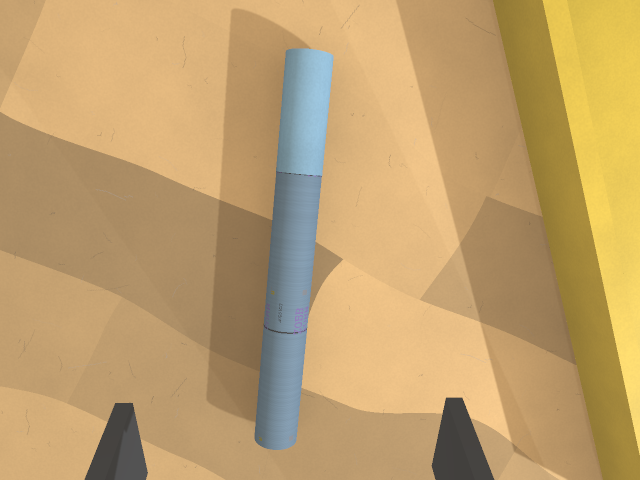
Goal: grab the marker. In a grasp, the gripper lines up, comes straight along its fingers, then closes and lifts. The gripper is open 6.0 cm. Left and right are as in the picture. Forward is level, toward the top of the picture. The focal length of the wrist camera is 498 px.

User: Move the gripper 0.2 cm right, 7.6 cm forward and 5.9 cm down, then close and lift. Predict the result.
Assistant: The fingers miss it, and close on air.

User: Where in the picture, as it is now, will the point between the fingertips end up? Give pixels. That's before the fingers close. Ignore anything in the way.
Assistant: (298, 87)

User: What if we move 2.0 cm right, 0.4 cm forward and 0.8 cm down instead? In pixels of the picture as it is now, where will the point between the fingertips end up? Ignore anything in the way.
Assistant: (385, 396)

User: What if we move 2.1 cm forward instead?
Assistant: (291, 332)

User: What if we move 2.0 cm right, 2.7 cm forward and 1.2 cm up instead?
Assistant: (408, 323)

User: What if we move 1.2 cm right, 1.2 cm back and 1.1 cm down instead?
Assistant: (346, 453)

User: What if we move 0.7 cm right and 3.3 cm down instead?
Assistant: (316, 366)

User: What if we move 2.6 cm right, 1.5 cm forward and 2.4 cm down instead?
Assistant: (394, 321)
